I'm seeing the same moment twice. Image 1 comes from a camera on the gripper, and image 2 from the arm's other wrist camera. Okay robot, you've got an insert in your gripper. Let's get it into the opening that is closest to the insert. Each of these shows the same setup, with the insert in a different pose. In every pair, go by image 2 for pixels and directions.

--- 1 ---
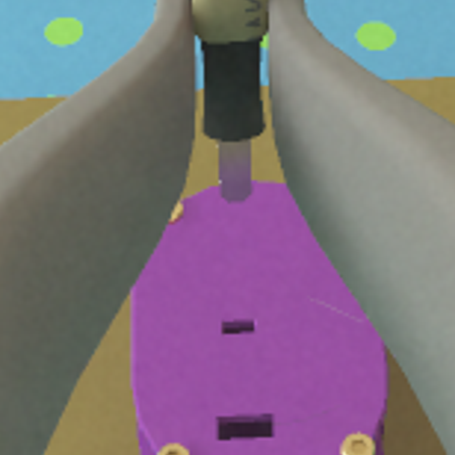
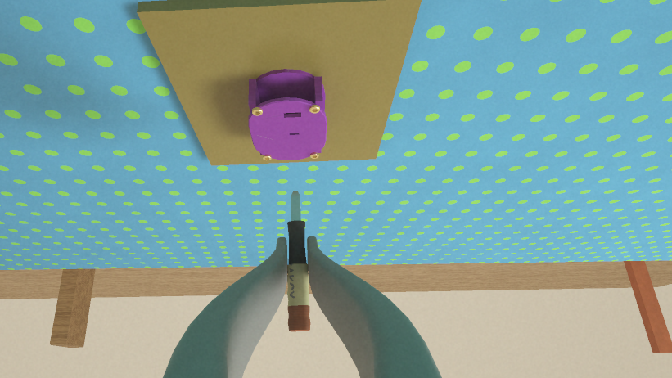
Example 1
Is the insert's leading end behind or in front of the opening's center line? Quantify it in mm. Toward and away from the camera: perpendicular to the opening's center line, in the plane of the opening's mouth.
0 mm
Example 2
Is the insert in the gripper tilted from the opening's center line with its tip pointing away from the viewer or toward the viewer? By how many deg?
0 deg

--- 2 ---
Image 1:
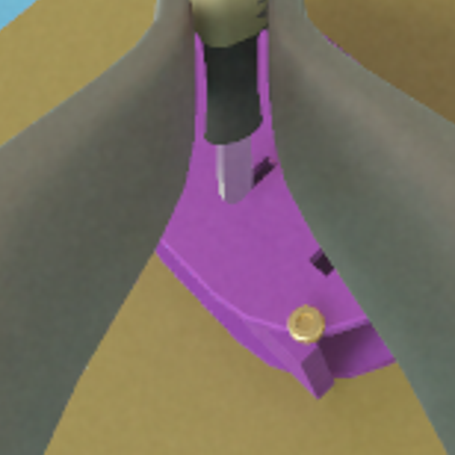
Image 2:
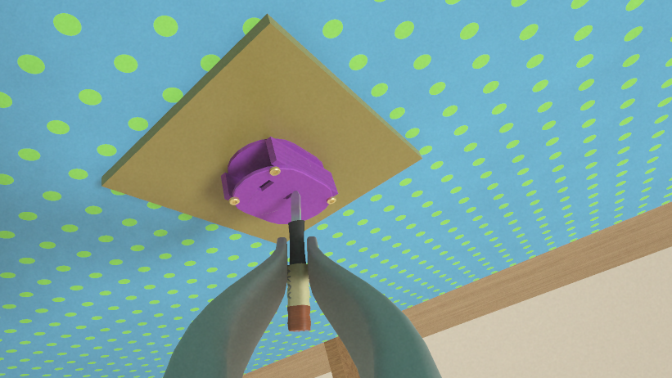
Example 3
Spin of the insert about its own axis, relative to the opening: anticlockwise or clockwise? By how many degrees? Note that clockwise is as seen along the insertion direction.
11 deg clockwise
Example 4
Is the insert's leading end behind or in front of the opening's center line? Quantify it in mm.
3 mm in front
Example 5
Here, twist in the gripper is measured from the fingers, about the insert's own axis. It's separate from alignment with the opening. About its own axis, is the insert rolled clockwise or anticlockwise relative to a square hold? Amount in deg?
28 deg anticlockwise
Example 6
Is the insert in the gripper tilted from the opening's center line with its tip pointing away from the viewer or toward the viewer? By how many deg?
8 deg toward

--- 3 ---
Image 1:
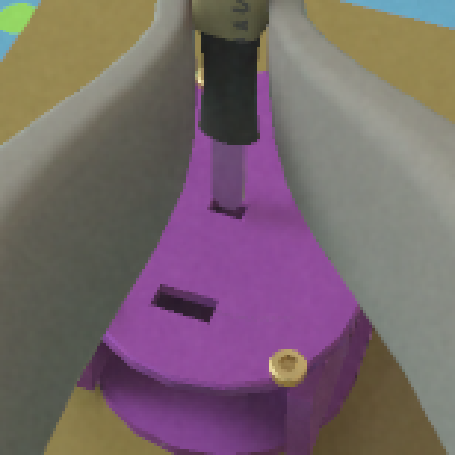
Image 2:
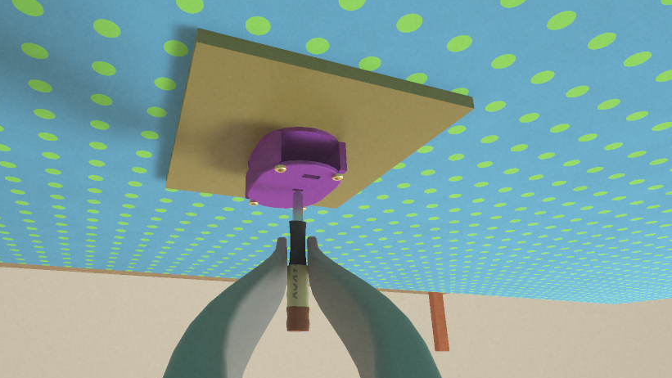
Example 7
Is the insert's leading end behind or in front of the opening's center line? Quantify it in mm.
0 mm
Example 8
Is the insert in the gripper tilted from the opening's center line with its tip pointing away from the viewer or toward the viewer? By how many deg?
0 deg

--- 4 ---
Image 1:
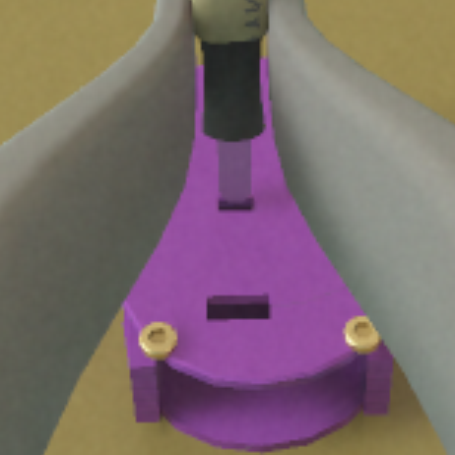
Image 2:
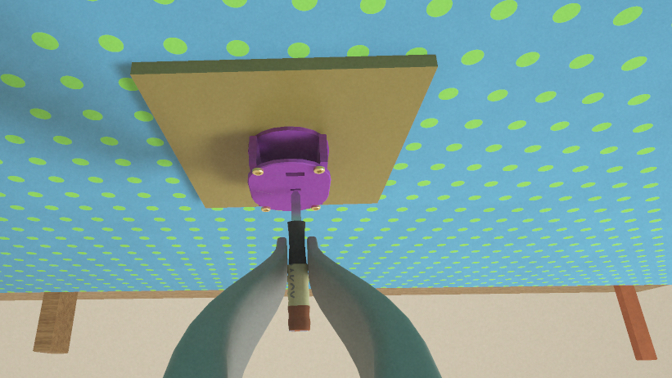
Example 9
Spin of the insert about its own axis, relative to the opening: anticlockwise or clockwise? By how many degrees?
0 deg
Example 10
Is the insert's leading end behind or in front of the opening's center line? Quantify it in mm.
0 mm
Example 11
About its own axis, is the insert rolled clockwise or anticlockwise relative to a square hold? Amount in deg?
0 deg
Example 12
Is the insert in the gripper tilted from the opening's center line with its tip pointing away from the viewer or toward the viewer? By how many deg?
0 deg

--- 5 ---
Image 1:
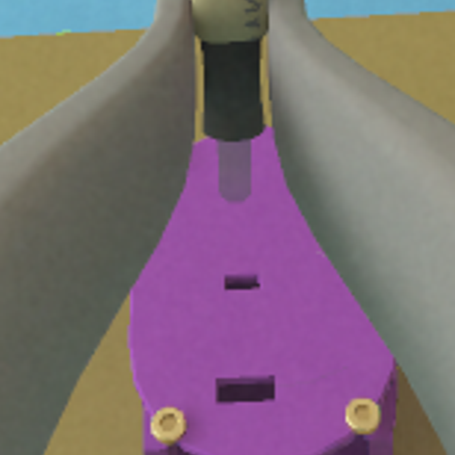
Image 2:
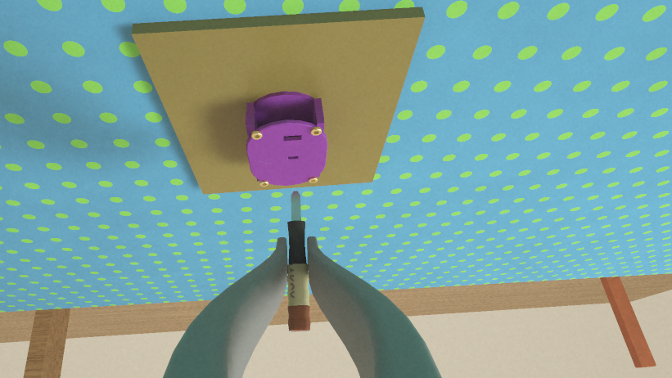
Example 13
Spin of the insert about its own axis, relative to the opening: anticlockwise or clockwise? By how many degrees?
0 deg
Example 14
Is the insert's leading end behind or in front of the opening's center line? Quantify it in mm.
3 mm behind
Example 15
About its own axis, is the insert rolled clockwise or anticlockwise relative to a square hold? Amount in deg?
0 deg
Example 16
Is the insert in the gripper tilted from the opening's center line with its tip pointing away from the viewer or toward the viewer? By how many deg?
4 deg toward
